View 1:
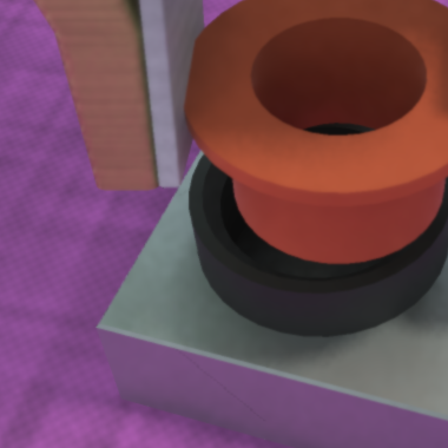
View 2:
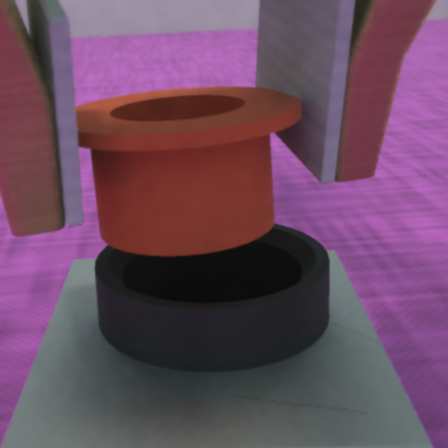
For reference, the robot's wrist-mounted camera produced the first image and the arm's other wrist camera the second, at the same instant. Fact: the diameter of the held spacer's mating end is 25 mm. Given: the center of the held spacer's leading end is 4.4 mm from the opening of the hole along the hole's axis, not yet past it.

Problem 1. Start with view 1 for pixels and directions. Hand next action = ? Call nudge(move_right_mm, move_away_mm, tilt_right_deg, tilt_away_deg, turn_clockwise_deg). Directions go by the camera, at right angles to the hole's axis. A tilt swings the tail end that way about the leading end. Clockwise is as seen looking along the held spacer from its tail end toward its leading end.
nudge(-2.3, 3.1, -2, 2, 0)
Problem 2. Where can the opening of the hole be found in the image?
(320, 185)
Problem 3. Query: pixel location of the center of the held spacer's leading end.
(338, 178)
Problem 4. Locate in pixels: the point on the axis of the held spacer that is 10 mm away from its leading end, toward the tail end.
(338, 118)
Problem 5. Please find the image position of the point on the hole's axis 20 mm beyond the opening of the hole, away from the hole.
(312, 62)
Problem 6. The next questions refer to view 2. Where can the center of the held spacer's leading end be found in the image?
(187, 223)
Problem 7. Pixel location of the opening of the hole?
(211, 256)
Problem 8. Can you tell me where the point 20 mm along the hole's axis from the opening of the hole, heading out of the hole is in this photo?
(206, 118)
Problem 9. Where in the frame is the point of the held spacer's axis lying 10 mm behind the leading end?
(181, 155)
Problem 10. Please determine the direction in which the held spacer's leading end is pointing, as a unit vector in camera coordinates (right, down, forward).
[0.08, 0.97, 0.22]
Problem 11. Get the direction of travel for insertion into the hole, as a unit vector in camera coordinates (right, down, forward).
[0.04, 0.97, 0.24]
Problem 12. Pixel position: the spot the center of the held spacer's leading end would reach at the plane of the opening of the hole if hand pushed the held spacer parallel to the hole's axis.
(188, 251)
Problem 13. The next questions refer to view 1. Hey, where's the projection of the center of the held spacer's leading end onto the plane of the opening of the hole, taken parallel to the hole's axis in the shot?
(340, 203)
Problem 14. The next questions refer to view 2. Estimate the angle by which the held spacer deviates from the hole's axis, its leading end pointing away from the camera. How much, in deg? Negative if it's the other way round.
-1
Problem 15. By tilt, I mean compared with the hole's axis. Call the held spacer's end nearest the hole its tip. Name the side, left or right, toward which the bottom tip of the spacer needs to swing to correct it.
left
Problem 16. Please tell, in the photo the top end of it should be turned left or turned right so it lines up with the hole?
right
